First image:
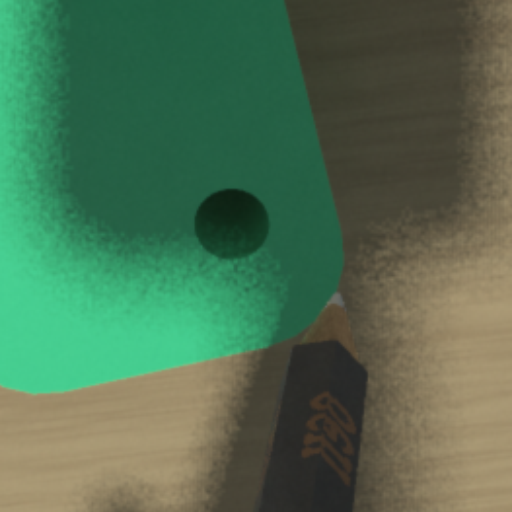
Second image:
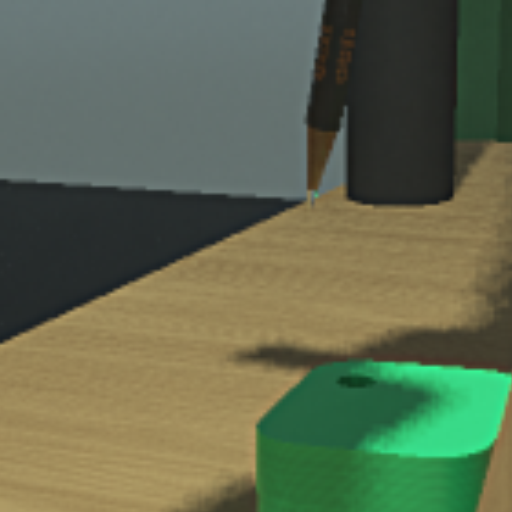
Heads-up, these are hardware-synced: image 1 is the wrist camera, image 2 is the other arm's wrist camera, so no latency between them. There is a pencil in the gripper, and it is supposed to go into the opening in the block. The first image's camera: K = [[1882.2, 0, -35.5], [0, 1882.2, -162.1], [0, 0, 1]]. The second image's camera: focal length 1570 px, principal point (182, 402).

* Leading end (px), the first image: (337, 296)
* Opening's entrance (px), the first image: (231, 224)
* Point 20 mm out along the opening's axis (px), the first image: (245, 294)
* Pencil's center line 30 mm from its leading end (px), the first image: (312, 448)
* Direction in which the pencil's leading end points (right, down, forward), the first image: [0.25, -0.17, 0.95]
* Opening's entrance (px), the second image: (356, 381)
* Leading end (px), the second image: (309, 209)
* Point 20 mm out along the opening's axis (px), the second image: (356, 291)
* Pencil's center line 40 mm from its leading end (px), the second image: (341, 15)
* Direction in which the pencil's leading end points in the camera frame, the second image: [-0.12, 0.90, 0.41]
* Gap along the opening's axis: 38.5 mm
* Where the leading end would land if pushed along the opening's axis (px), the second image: (310, 385)
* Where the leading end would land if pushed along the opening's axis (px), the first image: (293, 159)

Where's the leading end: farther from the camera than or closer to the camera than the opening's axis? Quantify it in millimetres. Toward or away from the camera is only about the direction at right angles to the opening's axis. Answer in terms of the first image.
Closer, 5.9 mm

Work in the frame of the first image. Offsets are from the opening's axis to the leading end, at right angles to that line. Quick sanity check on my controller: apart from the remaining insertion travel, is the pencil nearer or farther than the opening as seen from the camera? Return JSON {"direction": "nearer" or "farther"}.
{"direction": "nearer"}

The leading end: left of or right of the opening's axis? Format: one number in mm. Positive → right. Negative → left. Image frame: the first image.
+8.7

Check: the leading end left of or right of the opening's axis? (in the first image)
Right

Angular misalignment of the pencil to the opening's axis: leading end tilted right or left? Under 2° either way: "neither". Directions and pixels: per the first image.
Right

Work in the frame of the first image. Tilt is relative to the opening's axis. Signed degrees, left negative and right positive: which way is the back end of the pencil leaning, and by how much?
-11°
